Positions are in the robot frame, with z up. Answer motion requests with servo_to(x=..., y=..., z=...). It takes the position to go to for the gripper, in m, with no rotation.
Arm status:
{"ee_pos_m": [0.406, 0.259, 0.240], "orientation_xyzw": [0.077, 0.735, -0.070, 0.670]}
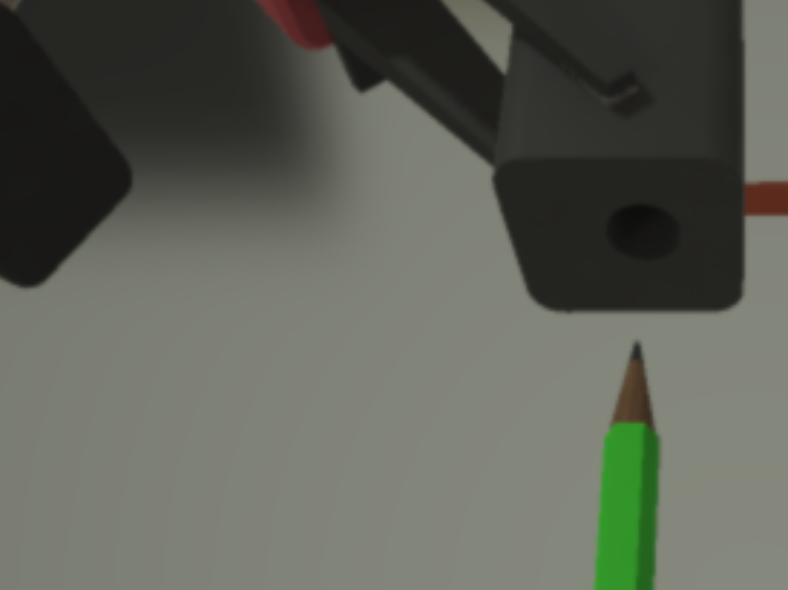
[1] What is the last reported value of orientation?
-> [0.077, 0.735, -0.070, 0.670]
